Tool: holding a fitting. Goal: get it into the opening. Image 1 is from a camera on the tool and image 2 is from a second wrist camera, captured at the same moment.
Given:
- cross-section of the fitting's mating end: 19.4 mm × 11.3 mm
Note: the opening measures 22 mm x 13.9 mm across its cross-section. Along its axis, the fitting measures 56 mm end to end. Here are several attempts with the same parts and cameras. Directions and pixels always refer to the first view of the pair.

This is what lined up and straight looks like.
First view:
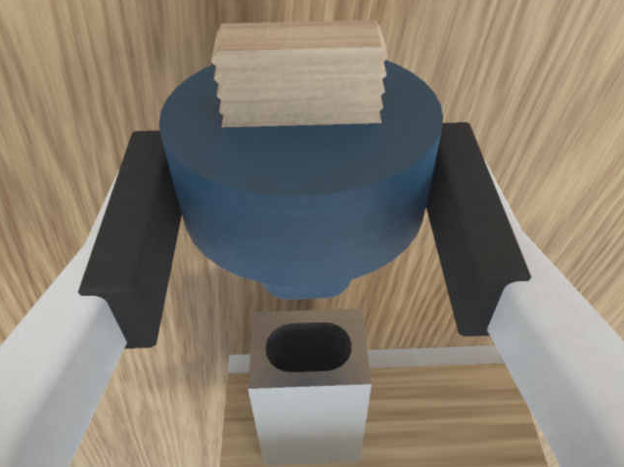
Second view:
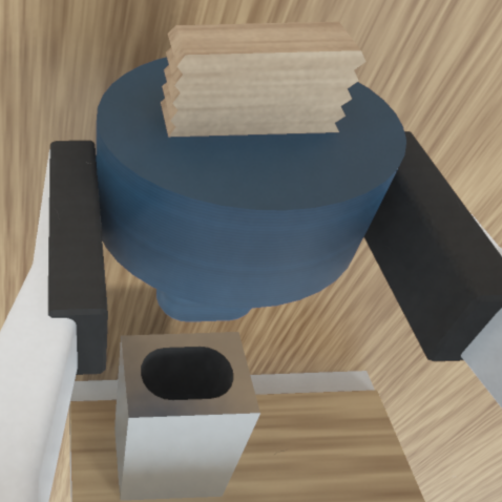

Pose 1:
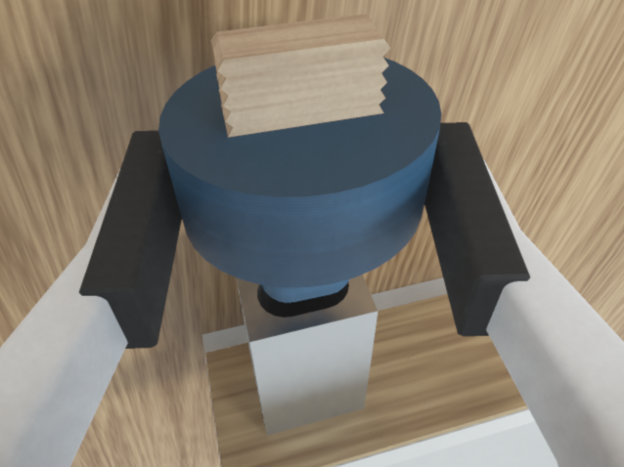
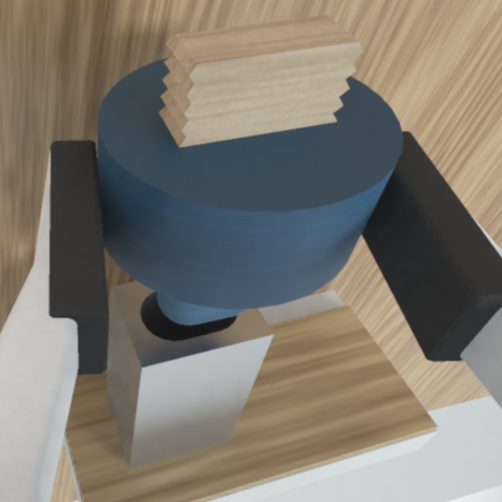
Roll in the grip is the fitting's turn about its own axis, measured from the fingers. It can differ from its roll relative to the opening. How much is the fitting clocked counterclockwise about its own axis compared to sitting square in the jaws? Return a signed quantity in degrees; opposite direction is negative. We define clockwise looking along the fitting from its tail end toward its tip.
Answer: 12

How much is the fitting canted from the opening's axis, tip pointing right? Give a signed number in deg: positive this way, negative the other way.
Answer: 0

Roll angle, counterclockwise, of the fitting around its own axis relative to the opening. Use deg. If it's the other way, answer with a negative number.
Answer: -1

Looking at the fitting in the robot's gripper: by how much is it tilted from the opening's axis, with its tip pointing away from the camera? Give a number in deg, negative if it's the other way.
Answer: 0

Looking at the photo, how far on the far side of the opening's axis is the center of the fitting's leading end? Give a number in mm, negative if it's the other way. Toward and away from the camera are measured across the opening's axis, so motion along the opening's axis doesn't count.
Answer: -5.0

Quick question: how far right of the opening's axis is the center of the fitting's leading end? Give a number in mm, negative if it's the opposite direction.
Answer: 0.8

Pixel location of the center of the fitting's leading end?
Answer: (306, 277)

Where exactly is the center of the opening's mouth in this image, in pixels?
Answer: (303, 288)

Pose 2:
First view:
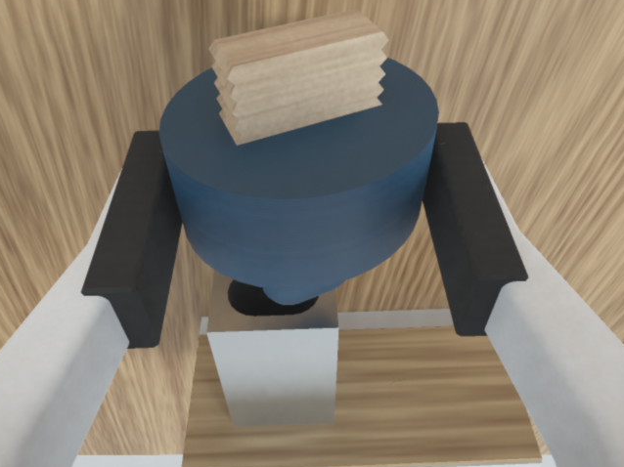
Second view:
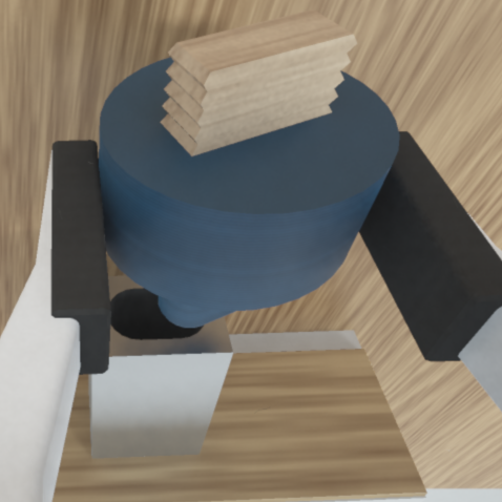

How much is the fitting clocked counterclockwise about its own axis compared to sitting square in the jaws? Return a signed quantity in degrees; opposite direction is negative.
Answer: 23

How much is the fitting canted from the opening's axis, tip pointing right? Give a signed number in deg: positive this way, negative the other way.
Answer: 0

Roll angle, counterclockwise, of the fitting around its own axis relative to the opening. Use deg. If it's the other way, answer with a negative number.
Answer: 23

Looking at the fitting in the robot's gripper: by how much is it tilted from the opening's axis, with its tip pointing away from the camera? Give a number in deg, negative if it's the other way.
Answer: 0

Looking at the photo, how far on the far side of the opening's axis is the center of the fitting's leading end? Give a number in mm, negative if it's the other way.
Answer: -5.8

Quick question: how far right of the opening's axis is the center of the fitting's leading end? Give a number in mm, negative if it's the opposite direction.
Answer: 7.5

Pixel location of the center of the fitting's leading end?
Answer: (306, 277)

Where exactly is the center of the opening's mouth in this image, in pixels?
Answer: (273, 290)

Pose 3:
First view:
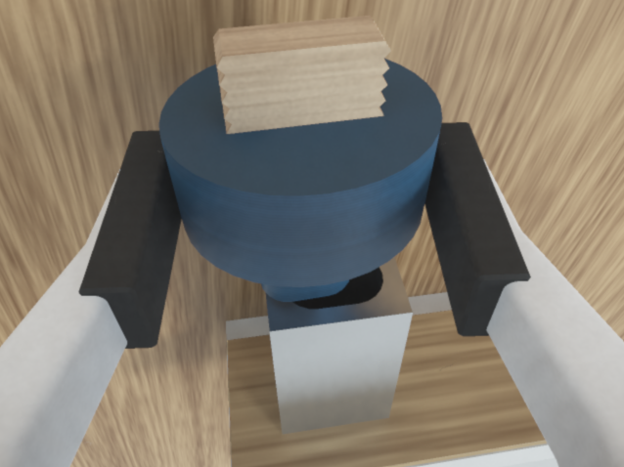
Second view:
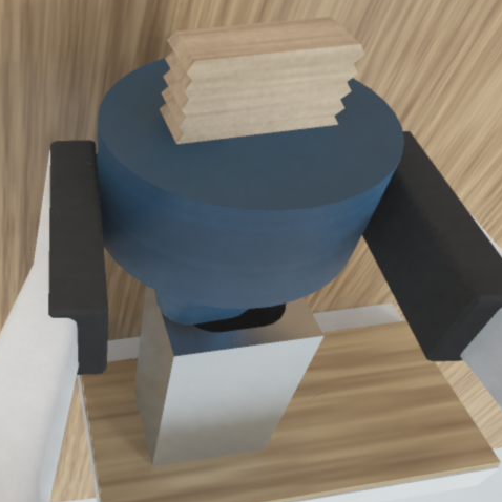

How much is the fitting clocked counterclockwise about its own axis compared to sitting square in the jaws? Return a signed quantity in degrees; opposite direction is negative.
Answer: 9

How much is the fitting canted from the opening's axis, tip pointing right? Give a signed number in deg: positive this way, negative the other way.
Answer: 0

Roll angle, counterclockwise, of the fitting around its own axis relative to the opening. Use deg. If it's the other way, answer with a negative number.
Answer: 2

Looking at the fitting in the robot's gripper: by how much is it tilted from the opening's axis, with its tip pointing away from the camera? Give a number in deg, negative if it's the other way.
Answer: 0

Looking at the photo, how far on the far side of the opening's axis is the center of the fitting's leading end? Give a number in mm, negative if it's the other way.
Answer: -0.4

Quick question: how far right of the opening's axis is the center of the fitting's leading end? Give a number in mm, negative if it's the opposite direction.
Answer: -5.9

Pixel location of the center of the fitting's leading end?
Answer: (305, 278)

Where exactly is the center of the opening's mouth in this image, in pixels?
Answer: (333, 279)
